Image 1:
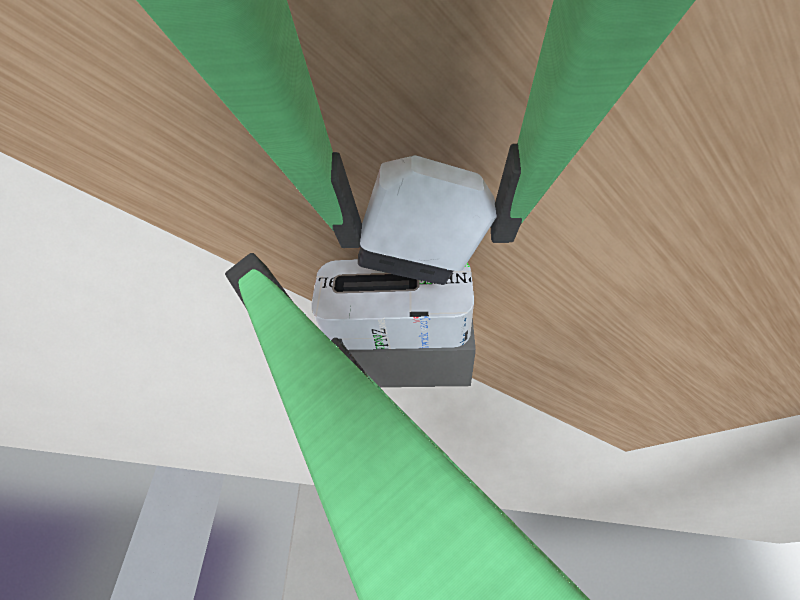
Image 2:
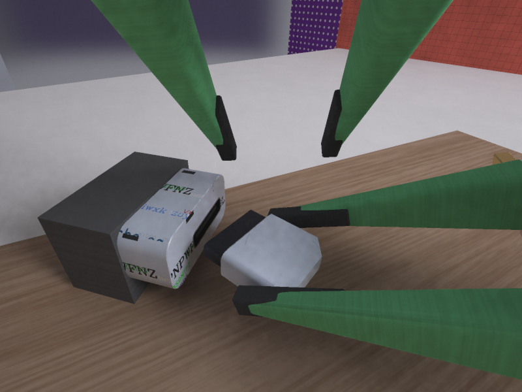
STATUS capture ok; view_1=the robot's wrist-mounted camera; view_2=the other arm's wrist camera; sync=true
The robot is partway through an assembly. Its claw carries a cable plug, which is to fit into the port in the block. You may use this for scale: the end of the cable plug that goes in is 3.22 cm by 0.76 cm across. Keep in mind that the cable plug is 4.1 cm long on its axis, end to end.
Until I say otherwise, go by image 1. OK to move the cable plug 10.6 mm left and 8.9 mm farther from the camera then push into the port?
No. Swing the cable plug's tail end 22 degrees left, pivoting on its leading end. Then make that move, and guide it straight in.
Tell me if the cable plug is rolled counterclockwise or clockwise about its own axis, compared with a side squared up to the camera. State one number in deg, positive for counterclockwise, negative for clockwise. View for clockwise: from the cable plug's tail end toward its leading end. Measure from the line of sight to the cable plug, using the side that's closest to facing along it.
18
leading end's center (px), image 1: [402, 268]
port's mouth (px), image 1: [375, 282]
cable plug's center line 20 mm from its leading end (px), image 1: [422, 227]
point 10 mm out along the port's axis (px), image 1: [372, 265]
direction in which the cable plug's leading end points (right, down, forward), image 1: [-0.30, 0.59, 0.75]
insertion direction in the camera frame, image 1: [0.08, 0.59, 0.80]
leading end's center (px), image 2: [229, 231]
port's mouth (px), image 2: [208, 220]
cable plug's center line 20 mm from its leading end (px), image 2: [265, 252]
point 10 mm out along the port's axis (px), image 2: [226, 224]
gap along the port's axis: 16.2 mm
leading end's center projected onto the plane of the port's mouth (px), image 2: [196, 224]
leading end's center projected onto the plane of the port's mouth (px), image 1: [405, 296]
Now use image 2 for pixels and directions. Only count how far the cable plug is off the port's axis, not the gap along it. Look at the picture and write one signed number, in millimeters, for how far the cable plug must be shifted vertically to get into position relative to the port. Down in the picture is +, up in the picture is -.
-2.7 mm
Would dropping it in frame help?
No
